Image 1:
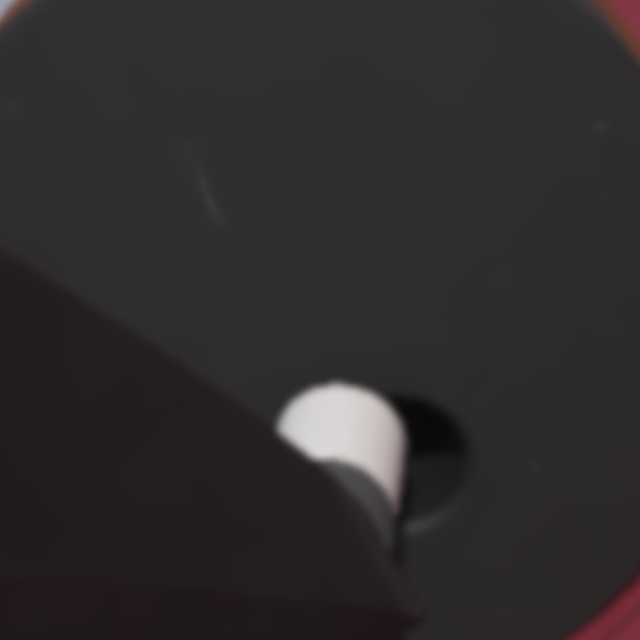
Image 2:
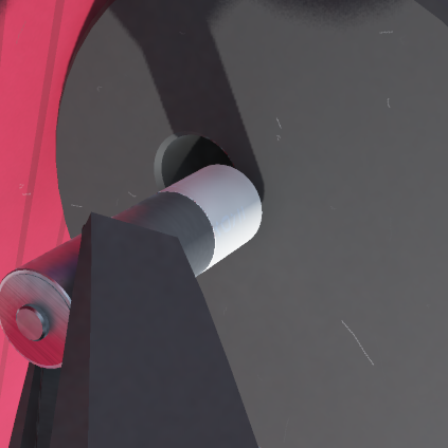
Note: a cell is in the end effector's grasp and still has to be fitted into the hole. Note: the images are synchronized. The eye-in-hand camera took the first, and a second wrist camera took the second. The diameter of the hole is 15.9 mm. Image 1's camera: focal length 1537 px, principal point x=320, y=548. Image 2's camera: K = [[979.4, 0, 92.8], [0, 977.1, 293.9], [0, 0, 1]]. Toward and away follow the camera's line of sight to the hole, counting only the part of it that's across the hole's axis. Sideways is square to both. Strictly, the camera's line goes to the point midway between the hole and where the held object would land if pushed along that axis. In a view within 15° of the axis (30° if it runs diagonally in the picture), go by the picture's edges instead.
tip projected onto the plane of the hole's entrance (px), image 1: x=341, y=431
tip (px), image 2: x=224, y=205
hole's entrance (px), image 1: x=397, y=466
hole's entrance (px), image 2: x=195, y=180
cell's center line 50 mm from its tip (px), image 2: x=35, y=320
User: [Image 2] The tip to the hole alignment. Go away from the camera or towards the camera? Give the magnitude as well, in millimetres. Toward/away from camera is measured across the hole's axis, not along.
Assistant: away, 4.8 mm
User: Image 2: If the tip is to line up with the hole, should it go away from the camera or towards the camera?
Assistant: away
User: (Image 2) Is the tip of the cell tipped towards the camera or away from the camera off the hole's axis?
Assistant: away
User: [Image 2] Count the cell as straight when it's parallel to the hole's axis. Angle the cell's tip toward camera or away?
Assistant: toward
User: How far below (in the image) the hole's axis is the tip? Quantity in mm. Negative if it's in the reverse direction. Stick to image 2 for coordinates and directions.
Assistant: 6.2
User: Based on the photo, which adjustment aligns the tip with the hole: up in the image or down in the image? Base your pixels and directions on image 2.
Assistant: up
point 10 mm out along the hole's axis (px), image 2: x=162, y=202
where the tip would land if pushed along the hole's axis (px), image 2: x=234, y=198
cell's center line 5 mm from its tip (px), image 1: x=336, y=465
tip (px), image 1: x=340, y=442
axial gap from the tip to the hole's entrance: 3.0 mm
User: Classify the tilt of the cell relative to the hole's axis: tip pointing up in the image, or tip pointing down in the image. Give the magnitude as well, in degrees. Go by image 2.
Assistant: down, 2.2°
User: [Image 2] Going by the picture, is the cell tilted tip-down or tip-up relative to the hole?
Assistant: tip-down
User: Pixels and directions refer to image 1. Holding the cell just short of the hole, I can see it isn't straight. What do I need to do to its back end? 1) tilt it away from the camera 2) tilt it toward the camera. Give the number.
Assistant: 2
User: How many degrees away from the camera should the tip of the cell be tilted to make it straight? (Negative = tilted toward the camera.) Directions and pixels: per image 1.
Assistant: 3.8°
